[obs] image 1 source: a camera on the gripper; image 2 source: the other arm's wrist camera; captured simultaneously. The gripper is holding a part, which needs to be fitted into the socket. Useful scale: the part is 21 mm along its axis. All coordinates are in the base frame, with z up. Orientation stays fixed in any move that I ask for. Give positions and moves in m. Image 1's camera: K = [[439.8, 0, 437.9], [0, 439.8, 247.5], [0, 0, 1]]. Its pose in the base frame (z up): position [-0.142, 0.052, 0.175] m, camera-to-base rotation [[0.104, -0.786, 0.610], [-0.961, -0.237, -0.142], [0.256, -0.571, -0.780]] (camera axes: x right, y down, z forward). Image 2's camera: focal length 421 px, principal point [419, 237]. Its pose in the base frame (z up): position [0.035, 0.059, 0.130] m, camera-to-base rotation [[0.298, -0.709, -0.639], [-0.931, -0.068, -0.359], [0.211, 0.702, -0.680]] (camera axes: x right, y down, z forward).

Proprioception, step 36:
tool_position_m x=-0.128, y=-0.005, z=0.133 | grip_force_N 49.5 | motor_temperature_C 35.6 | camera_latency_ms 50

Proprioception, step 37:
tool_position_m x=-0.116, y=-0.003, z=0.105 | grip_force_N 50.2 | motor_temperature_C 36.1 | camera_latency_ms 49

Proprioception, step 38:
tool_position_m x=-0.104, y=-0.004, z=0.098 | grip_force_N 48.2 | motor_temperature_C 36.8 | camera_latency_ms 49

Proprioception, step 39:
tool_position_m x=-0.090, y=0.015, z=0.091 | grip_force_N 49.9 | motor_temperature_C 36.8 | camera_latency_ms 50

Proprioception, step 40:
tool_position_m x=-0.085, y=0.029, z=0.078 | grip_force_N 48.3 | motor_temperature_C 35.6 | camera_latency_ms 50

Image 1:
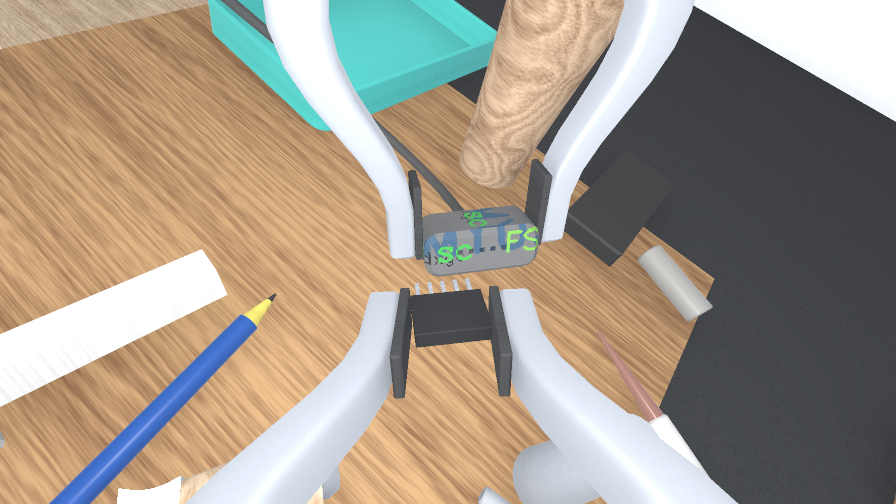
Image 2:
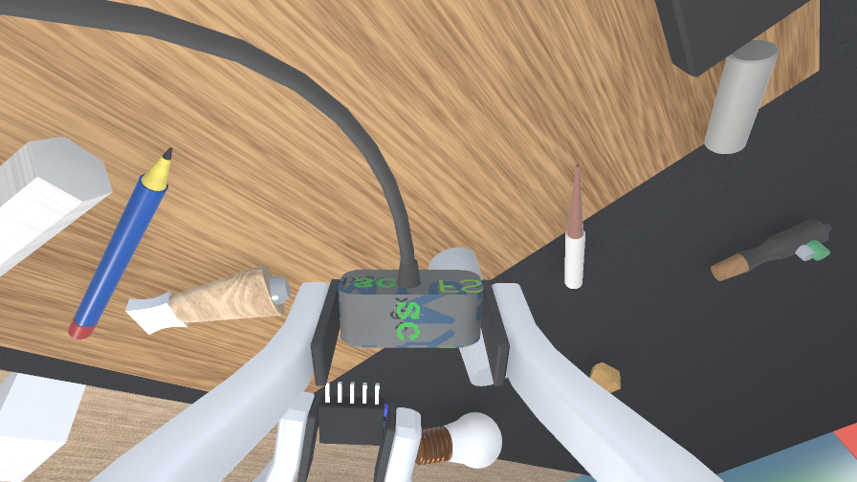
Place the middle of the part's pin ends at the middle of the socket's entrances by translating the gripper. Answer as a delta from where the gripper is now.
x=0.018, y=-0.012, z=-0.004
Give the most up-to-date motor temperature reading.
35.6 C
